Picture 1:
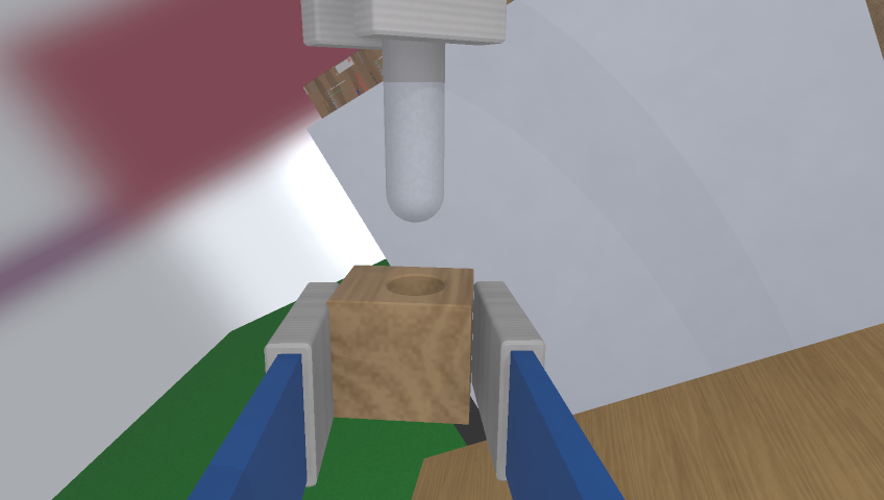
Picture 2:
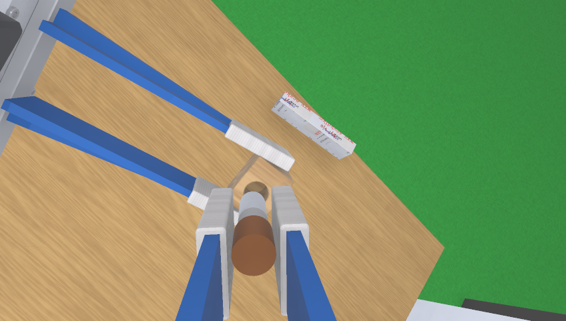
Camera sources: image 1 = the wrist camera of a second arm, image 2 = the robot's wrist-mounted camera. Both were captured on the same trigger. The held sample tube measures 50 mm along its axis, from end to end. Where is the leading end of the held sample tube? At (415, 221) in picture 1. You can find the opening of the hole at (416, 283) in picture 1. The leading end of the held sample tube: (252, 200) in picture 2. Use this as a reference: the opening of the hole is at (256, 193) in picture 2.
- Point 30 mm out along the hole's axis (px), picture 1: (414, 125)
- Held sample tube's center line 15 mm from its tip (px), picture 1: (414, 138)
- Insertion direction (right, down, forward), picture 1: [0.00, 0.96, 0.28]
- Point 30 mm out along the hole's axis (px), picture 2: (257, 217)
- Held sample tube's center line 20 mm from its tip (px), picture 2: (252, 217)
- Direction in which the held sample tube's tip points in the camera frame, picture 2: [-0.09, -0.18, 0.98]
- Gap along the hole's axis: 13.1 mm
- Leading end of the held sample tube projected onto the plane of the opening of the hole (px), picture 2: (252, 191)
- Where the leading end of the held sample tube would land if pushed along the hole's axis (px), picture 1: (416, 287)

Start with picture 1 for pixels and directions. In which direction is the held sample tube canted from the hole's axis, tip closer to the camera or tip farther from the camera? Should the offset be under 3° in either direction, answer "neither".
neither

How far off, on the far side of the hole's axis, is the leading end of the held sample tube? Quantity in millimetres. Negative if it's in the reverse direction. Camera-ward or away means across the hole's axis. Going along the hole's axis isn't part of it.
-2.1

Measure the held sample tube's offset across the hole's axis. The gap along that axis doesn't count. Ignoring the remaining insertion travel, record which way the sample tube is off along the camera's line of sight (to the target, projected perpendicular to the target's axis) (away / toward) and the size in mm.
Toward, 2.1 mm

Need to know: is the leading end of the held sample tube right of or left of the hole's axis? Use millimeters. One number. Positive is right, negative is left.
0.0
